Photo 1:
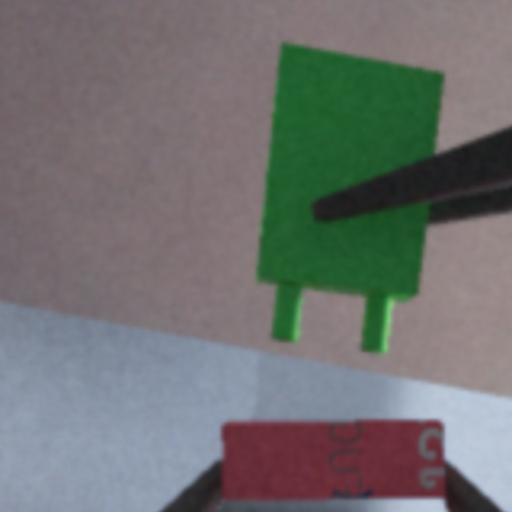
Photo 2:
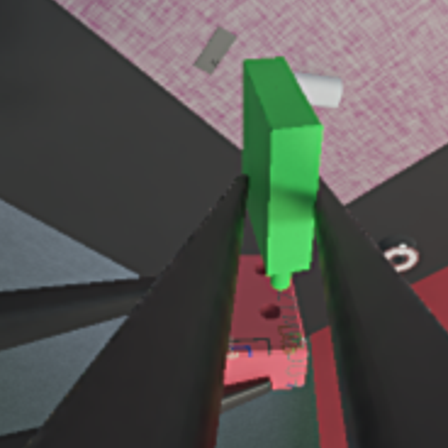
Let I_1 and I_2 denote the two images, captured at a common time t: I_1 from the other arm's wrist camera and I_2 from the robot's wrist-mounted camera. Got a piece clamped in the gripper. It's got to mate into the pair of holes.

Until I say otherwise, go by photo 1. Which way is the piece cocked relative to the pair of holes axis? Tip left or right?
left

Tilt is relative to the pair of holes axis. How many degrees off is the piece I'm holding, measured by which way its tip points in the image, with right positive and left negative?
-7°

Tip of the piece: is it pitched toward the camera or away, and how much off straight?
Away, 2°

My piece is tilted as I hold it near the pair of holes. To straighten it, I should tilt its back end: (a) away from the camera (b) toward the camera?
a

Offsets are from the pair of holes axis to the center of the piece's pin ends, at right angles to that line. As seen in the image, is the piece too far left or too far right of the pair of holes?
Too far right

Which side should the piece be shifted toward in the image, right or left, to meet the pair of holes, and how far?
Left, 3.8 mm

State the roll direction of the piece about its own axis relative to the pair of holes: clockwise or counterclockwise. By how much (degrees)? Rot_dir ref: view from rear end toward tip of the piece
counterclockwise, 7°

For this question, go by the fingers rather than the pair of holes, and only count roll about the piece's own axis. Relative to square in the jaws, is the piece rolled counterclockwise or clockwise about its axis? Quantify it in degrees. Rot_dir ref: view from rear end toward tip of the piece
counterclockwise, 14°

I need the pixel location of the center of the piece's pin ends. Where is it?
(328, 347)

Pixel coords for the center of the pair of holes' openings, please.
(312, 421)

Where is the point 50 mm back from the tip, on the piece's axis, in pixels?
(354, 118)

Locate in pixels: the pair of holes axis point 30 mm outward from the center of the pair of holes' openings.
(311, 286)

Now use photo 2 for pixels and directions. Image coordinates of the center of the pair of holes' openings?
(266, 289)

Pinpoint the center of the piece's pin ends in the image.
(272, 258)

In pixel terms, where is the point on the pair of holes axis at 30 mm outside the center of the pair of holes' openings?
(271, 215)

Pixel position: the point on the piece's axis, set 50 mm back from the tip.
(277, 124)

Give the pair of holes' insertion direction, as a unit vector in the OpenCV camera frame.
[-0.07, 0.87, 0.49]

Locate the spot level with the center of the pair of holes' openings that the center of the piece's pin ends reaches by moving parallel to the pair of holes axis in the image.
(269, 297)

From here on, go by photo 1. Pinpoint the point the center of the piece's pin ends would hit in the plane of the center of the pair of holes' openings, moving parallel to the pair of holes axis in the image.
(329, 421)
